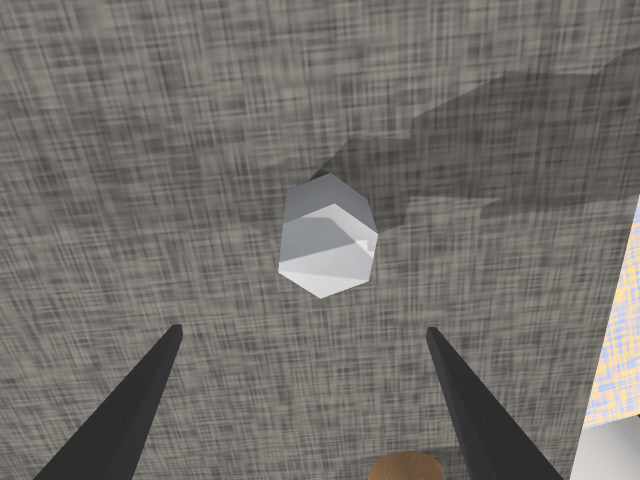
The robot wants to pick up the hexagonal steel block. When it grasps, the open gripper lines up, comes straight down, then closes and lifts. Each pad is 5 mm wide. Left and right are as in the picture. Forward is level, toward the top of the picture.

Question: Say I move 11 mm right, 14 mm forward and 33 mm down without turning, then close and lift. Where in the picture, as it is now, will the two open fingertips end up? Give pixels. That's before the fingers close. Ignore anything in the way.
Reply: (228, 248) and (439, 251)

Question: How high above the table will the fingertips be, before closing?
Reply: 36 mm

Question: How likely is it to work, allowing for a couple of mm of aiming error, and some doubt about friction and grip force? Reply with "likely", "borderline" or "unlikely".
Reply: borderline

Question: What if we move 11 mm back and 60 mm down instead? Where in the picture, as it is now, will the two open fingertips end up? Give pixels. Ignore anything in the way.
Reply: (218, 268) and (394, 271)

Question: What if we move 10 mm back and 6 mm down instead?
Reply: (190, 341) and (420, 343)
